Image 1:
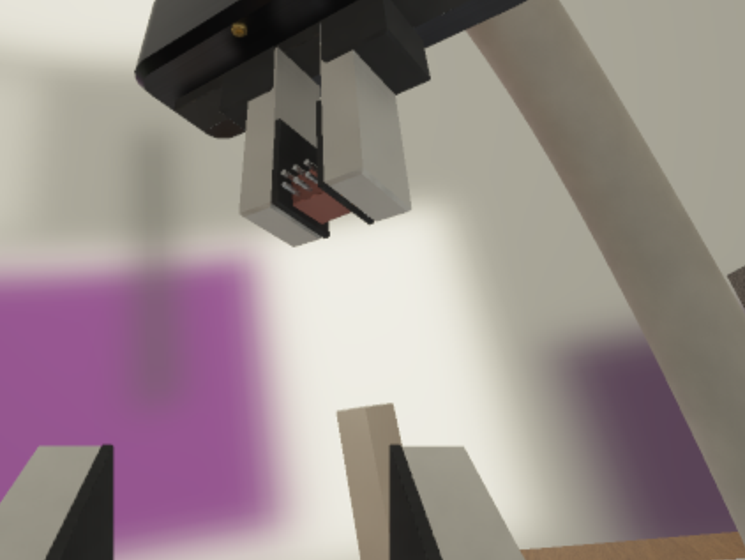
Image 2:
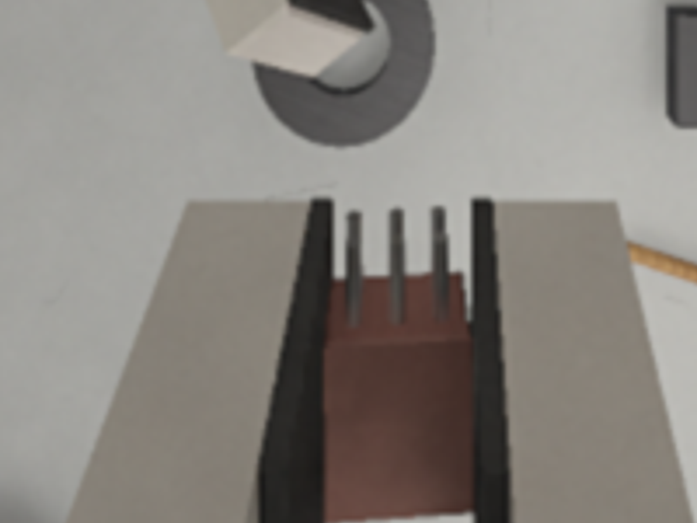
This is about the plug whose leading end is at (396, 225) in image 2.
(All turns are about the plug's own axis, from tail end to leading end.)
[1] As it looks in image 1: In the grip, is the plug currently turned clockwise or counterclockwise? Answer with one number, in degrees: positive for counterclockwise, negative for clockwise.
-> 3
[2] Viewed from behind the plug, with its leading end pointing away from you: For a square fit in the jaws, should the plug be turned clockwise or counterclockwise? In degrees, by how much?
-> 3° counterclockwise
